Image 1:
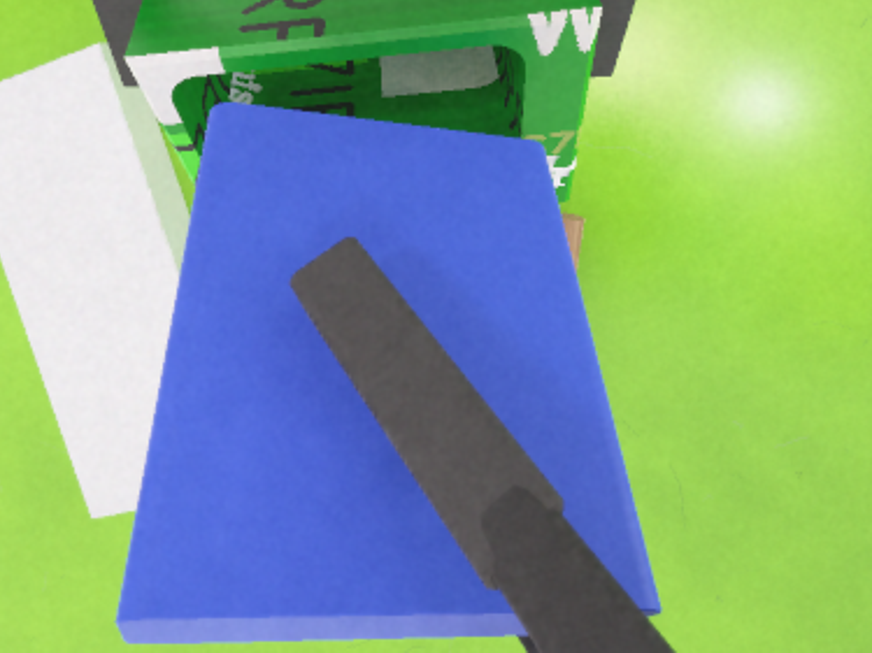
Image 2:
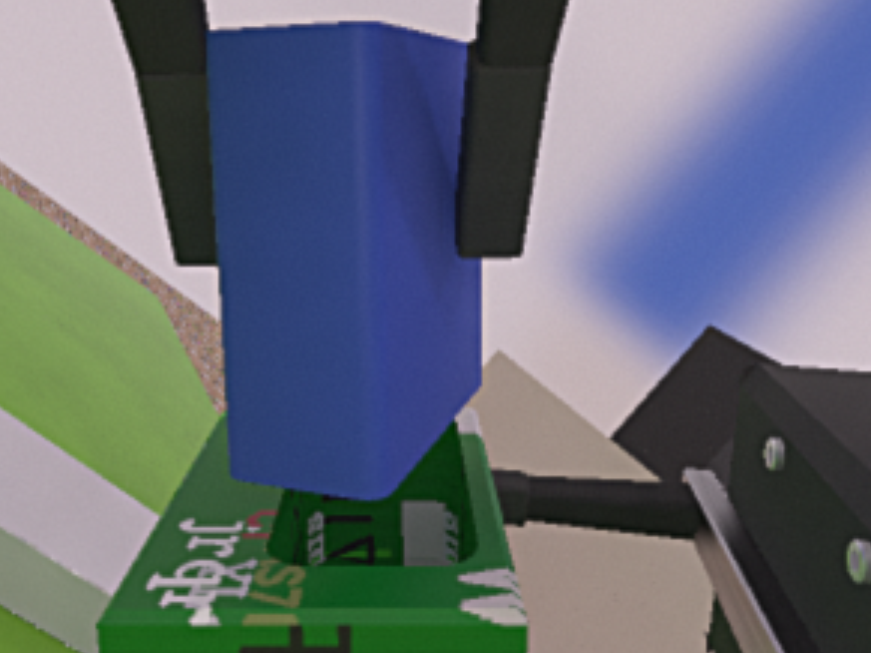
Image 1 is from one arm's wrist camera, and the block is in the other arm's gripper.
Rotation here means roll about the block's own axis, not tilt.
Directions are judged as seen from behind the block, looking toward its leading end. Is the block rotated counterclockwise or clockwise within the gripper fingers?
Clockwise
